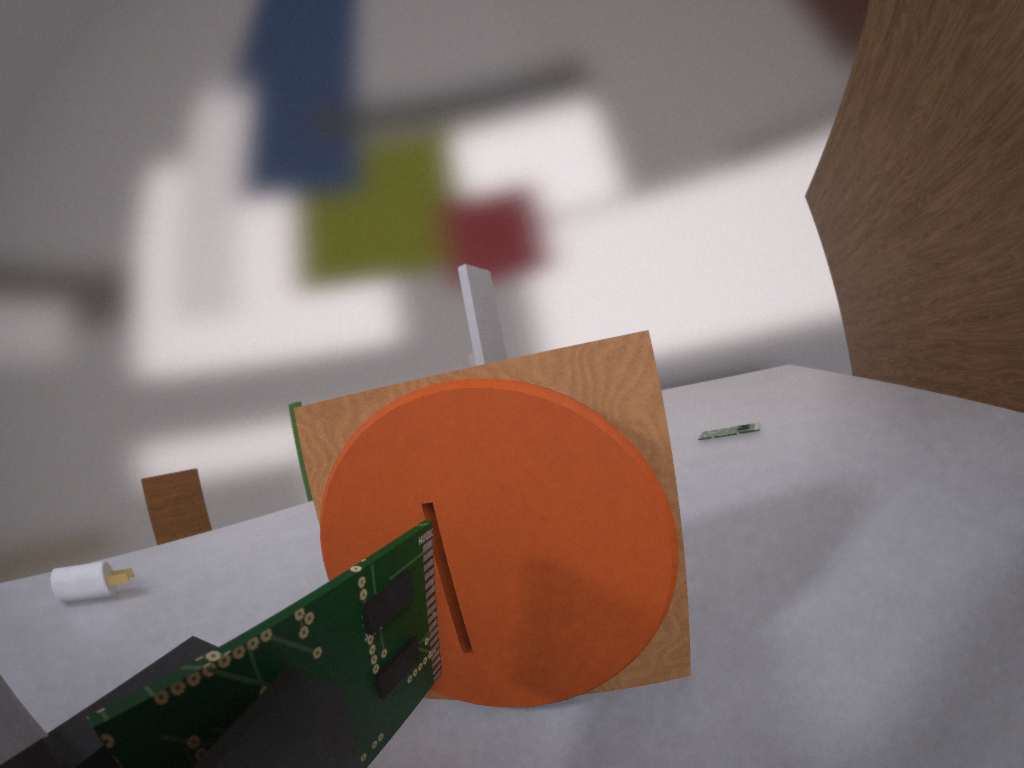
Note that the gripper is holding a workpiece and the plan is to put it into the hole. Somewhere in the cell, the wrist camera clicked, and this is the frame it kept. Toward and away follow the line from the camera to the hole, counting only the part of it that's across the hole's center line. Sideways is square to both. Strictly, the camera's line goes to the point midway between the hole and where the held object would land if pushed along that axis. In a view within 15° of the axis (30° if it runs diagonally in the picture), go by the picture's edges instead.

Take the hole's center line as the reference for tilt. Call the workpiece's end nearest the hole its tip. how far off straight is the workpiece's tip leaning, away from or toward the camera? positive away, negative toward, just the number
-6°
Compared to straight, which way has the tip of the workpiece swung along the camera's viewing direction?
Toward the camera
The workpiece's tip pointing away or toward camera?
toward
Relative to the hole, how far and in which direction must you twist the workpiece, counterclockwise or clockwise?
Twist it 13° counterclockwise.
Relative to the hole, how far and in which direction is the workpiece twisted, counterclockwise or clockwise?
It's twisted 13° clockwise.
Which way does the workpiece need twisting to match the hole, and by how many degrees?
Counterclockwise, 13°
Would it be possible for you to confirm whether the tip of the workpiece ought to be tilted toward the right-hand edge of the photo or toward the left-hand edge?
It ought to be tilted toward the left-hand edge.
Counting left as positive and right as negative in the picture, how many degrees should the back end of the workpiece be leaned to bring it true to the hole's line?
-6°
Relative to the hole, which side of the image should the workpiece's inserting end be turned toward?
Left
